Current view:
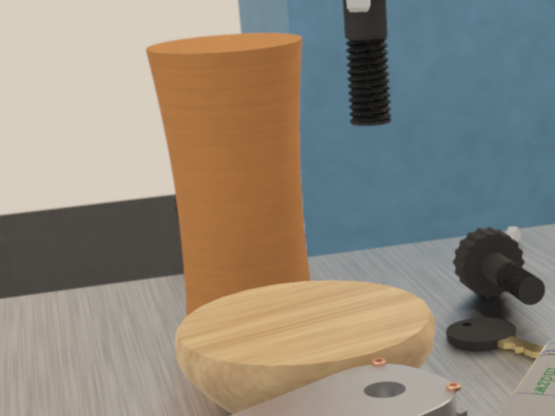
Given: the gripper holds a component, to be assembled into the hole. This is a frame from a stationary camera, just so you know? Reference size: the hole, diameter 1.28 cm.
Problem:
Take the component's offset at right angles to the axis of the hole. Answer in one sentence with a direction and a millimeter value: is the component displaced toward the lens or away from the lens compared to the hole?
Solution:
It is displaced 2.0 mm toward the lens.

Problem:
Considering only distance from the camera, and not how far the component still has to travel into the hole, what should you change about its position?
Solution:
Move it farther from the camera

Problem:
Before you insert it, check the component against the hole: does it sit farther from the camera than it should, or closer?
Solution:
Closer

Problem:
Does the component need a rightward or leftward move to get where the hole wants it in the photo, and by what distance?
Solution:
Leftward, 0.8 mm
